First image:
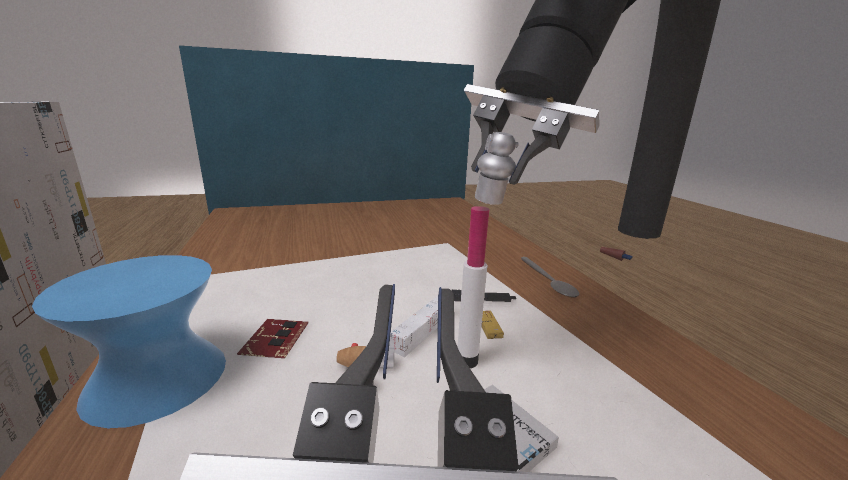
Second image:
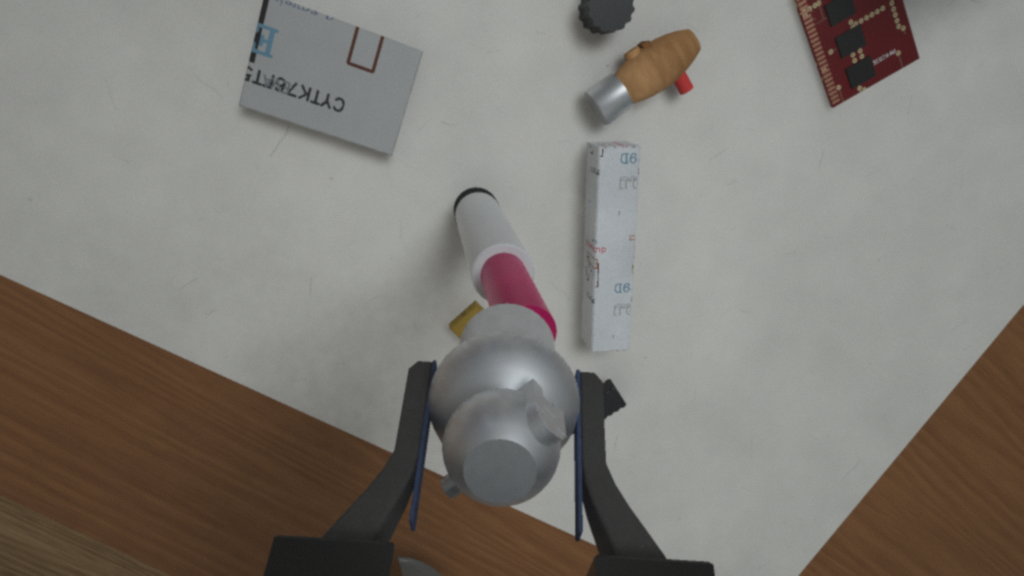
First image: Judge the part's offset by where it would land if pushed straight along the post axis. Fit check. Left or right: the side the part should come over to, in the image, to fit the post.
Left
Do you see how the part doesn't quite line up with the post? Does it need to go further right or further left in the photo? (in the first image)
It needs to go further left.
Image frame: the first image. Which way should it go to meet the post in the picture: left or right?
Left
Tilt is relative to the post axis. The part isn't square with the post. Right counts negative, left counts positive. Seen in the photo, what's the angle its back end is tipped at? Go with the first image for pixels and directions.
-8°
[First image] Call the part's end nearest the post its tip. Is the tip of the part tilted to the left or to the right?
The tip is tilted to the left.
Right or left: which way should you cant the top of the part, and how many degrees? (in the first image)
Left, 8 degrees
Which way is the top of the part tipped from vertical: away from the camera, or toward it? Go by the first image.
toward
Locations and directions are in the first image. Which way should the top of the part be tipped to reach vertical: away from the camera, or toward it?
away
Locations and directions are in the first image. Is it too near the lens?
Yes
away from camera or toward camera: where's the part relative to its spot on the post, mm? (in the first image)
toward camera, 2.4 mm
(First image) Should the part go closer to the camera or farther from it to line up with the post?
Farther
